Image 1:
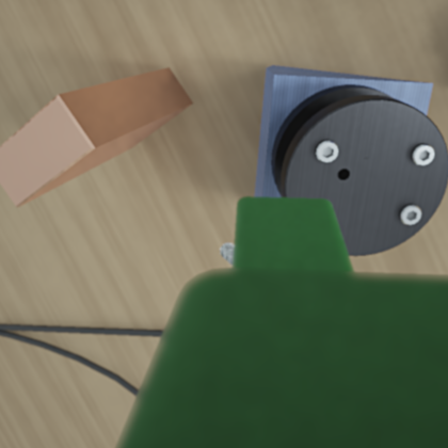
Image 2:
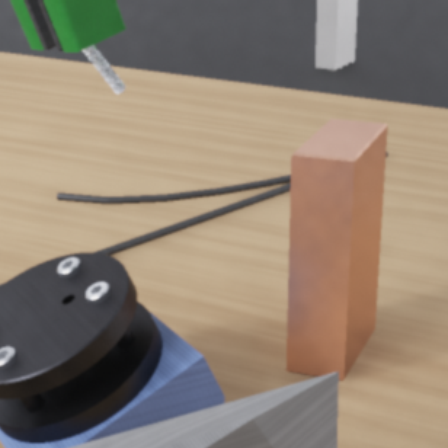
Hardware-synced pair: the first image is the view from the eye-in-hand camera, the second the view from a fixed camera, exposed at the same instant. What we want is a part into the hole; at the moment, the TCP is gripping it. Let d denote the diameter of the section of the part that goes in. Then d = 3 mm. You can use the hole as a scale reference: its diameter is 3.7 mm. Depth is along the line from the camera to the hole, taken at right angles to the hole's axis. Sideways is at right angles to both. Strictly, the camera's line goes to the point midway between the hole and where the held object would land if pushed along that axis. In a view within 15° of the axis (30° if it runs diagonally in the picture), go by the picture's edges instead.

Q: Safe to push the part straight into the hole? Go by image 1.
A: No. Tilt the part's back end 19° left and 5° to the far side, pivoting on its tip. Move the part 32 mm right and 19 mm to the far side. Then push it straight in.
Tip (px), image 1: (226, 250)
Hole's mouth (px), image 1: (343, 174)
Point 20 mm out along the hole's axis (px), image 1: (371, 205)
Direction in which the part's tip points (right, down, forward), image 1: [-0.35, -0.05, 0.94]
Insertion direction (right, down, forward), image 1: [-0.10, -0.30, 0.95]
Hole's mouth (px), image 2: (68, 299)
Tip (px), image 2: (120, 89)
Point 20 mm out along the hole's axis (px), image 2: (31, 237)
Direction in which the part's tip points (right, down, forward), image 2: [0.43, 0.45, 0.78]
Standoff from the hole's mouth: 39 mm
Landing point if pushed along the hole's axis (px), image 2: (184, 218)
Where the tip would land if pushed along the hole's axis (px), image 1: (214, 172)
